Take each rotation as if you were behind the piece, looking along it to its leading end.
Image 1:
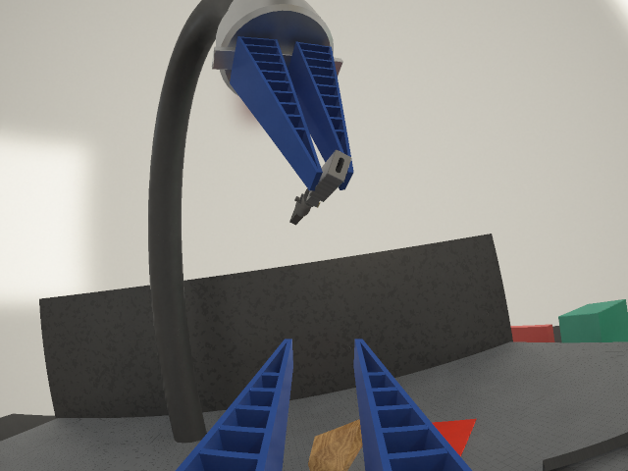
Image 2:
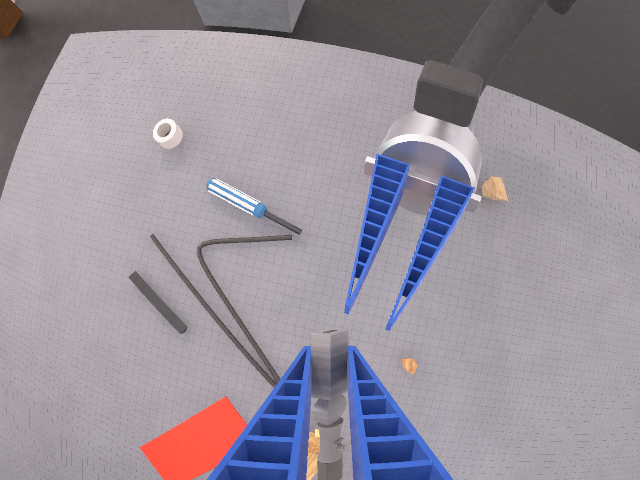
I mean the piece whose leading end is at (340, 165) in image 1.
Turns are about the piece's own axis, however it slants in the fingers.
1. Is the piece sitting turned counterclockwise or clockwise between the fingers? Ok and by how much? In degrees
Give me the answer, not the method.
counterclockwise, 30°

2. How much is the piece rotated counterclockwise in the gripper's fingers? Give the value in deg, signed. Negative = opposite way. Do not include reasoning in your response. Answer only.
30
